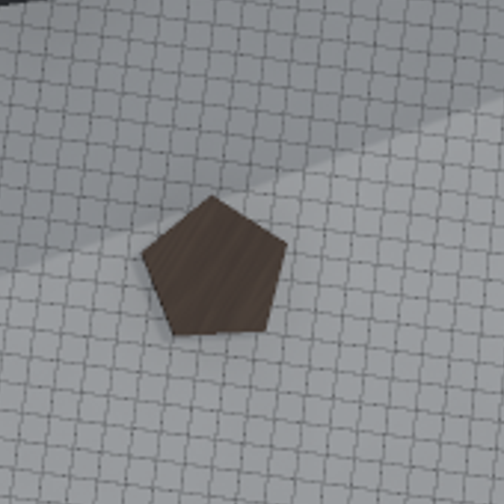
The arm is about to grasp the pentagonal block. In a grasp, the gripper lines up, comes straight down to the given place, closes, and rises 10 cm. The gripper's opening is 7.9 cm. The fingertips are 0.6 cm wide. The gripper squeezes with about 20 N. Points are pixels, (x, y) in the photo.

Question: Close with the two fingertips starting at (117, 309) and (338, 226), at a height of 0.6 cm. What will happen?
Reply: It's held firmly, and lifts cleanly.
